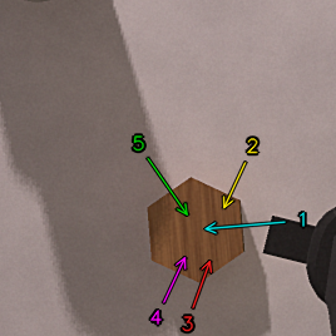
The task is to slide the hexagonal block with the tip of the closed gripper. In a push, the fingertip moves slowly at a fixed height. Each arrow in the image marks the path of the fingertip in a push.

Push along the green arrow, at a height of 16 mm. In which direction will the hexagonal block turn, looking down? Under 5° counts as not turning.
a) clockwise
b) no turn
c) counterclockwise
b
